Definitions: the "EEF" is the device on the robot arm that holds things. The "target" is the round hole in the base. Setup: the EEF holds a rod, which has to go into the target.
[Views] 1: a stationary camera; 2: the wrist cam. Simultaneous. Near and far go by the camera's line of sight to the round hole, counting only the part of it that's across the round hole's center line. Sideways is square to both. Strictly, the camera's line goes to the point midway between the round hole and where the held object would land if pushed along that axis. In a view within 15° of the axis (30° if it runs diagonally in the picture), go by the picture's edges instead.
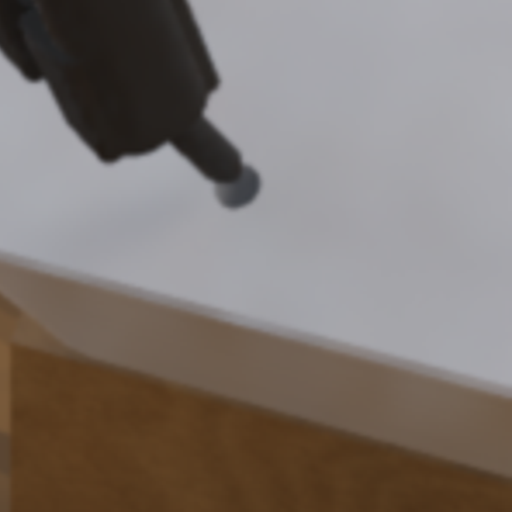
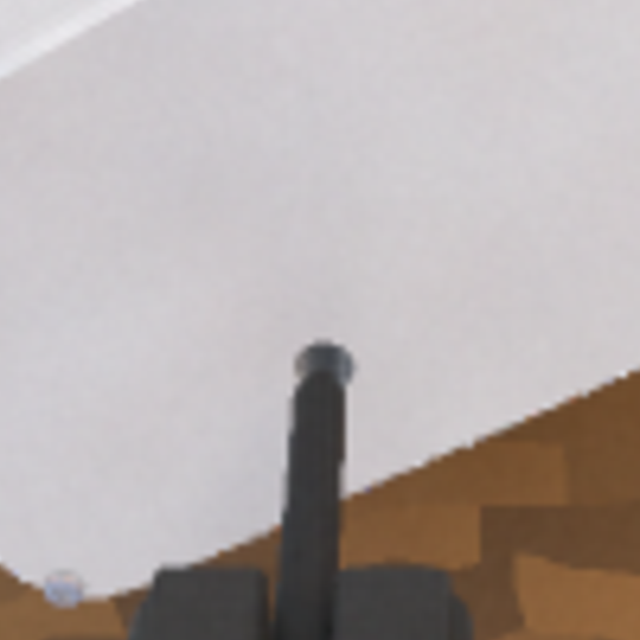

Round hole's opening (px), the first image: [237, 186]
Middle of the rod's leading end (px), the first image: [231, 172]
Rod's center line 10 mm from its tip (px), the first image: [201, 143]
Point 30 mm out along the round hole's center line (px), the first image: [144, 96]
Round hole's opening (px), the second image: [324, 367]
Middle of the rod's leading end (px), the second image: [321, 378]
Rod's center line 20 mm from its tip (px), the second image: [312, 505]
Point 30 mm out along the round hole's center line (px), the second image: [312, 561]
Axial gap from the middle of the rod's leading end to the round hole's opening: 2.9 mm
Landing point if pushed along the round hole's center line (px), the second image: [322, 361]
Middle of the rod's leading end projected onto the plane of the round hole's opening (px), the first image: [240, 181]
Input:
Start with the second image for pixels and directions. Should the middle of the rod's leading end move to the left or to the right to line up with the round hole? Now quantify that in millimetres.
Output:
0.3 mm right
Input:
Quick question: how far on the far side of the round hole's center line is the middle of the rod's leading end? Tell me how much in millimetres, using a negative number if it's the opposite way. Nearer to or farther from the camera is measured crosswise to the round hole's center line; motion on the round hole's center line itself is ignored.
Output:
-0.7
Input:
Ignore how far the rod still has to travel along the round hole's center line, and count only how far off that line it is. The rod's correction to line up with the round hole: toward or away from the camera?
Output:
Away
